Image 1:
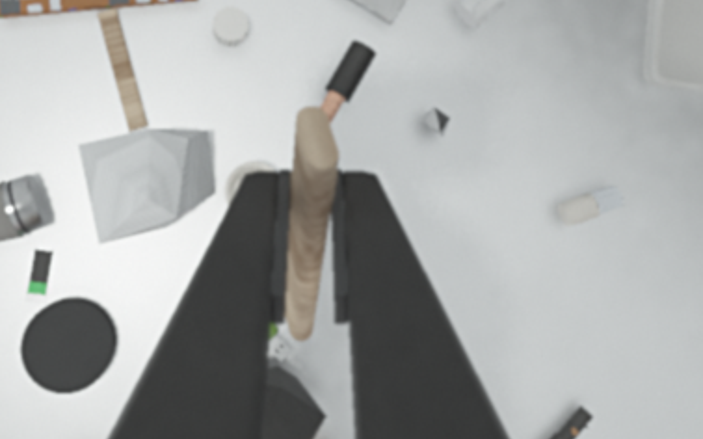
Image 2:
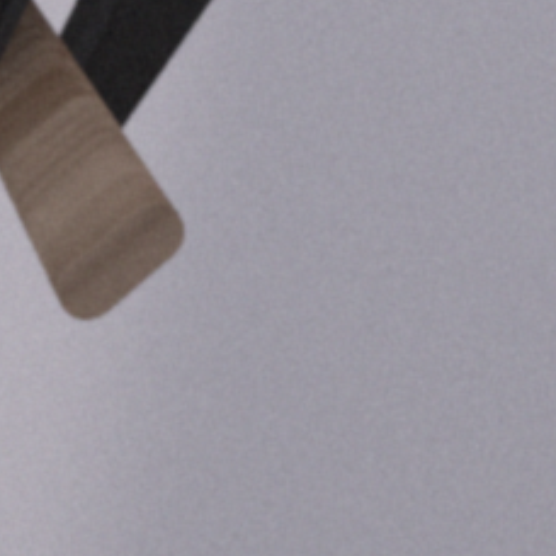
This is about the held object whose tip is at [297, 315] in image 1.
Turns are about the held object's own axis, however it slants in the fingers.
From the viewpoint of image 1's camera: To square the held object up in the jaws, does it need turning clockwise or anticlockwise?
clockwise

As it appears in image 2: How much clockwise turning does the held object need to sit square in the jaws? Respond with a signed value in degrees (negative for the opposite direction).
-15

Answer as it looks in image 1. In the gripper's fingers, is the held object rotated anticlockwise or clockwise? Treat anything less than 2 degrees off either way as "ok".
anticlockwise

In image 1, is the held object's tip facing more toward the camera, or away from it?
away
